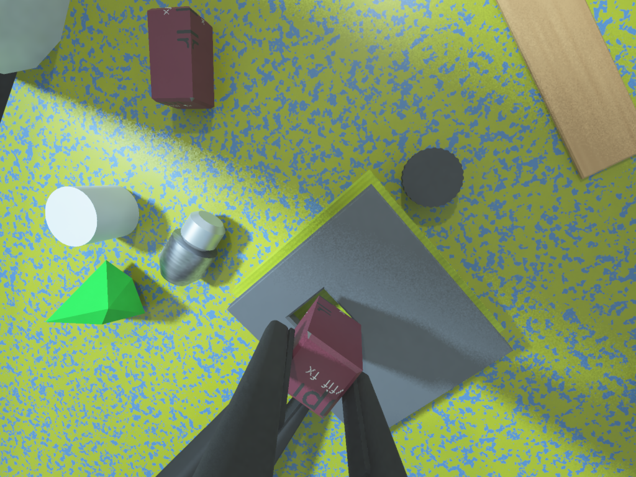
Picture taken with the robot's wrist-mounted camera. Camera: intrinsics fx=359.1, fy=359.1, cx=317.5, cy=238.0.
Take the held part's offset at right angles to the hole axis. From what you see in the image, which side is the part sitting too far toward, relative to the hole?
The right
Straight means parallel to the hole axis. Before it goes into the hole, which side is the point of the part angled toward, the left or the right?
It's angled toward the right.
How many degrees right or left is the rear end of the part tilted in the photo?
2° left.
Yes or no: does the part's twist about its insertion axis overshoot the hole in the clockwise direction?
No
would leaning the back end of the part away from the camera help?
yes
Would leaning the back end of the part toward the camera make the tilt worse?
Yes
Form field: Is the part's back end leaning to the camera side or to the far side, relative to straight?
The back end leans 9° to the camera side.
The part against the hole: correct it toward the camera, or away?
away
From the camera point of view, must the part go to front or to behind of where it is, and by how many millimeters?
To behind, 2 mm
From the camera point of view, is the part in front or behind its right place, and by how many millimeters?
In front, 2 mm
